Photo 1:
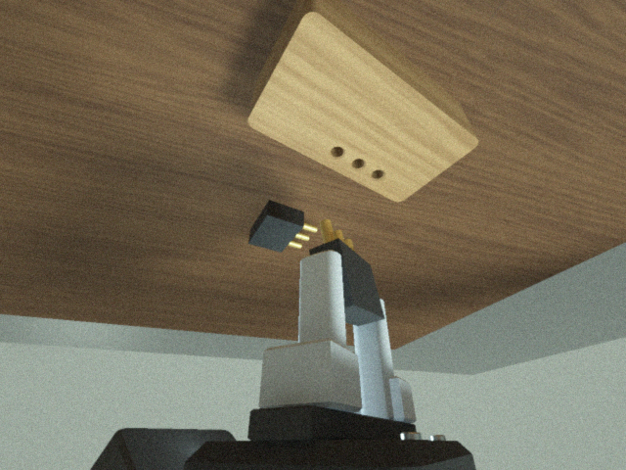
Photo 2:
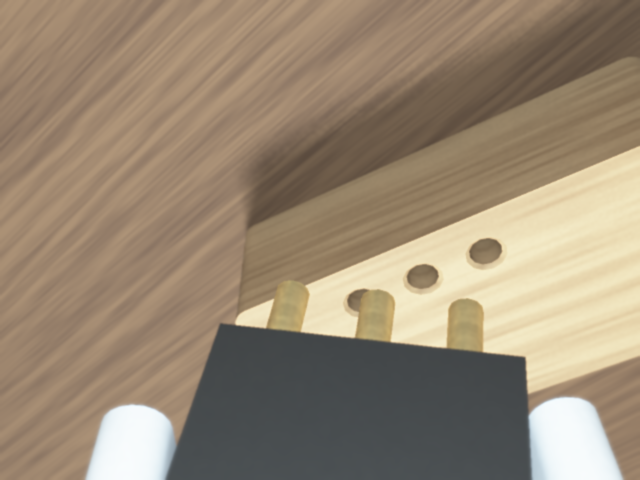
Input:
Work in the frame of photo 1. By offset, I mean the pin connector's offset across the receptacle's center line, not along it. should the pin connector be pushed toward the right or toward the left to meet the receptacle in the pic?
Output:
toward the right

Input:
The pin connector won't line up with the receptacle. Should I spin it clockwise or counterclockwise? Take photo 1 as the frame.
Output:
Spin it 27° counterclockwise.

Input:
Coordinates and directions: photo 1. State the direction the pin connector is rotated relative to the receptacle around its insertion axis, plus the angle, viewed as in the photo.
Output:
clockwise, 27°

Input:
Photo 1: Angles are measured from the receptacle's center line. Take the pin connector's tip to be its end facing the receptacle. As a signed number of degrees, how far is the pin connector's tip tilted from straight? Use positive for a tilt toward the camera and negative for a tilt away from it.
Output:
+8°

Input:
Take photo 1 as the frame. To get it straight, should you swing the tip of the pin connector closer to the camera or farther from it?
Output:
farther

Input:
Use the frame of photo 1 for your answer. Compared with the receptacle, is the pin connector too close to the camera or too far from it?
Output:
Too far

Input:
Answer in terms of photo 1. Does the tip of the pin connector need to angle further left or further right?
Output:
Further right

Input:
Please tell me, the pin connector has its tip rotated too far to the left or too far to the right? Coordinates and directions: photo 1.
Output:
Too far to the left.
